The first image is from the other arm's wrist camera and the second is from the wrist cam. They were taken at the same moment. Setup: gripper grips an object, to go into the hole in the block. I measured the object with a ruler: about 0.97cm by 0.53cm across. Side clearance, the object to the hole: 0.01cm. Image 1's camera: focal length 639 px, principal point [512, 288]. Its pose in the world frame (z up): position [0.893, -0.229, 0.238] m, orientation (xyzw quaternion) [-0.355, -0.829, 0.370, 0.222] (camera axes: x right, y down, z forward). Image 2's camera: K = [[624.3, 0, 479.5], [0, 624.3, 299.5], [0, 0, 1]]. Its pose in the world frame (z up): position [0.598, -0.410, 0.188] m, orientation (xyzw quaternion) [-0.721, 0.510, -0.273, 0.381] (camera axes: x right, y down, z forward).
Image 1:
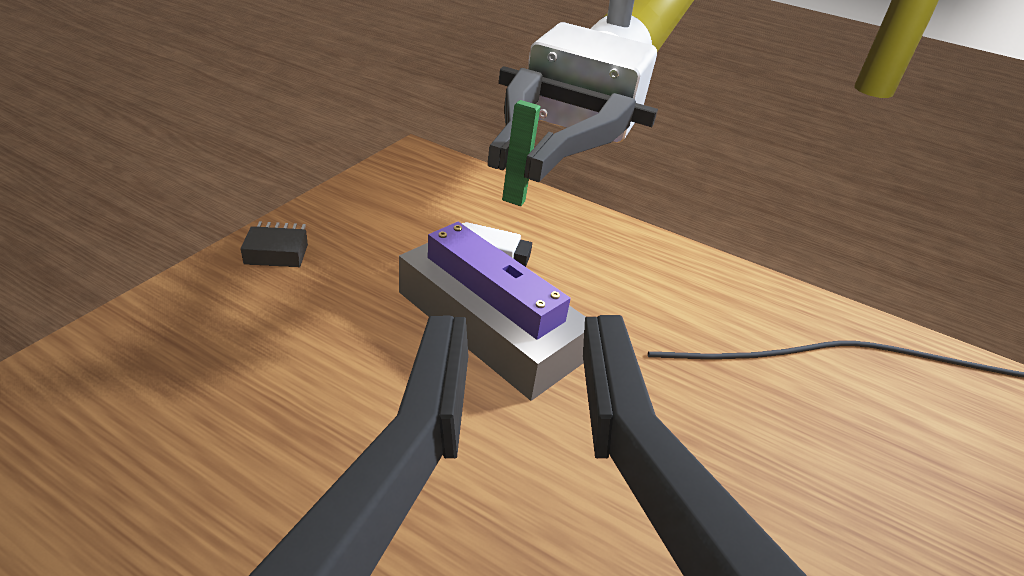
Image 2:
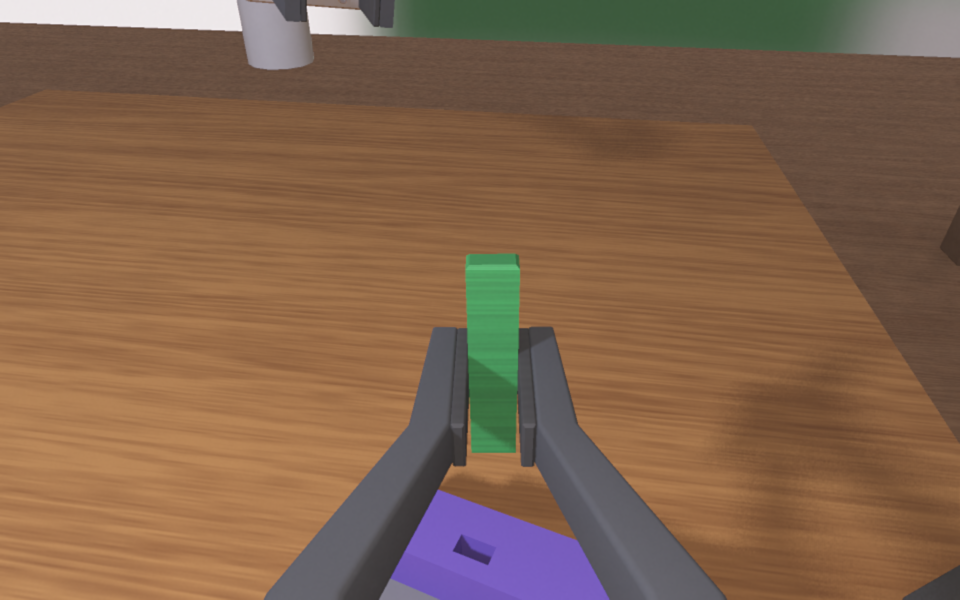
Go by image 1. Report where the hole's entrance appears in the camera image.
[512, 271]

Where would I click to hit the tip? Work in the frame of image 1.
[513, 201]

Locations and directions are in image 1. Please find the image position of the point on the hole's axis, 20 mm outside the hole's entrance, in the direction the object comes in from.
[517, 238]

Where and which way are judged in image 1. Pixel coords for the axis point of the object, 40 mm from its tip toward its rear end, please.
[525, 121]

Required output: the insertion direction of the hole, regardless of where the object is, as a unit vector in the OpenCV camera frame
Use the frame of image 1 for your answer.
[-0.10, 0.77, 0.63]

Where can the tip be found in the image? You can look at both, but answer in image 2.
[493, 445]

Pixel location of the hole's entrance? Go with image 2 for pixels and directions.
[474, 549]

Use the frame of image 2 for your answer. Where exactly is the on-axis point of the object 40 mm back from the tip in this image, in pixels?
[492, 294]

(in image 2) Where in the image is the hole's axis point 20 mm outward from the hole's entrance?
[474, 498]

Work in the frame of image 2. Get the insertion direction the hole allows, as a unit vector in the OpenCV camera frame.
[-0.01, 0.83, 0.56]

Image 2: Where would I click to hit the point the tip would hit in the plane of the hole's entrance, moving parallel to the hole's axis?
[490, 551]

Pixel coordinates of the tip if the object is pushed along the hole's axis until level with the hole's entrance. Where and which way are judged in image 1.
[505, 268]

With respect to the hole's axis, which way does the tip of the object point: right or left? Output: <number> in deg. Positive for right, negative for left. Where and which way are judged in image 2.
1

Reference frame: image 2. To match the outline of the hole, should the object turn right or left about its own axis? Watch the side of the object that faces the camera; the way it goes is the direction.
Left

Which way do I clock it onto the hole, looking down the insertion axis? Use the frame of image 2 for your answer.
Clockwise

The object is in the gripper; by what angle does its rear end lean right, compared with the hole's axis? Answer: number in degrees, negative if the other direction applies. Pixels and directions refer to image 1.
1
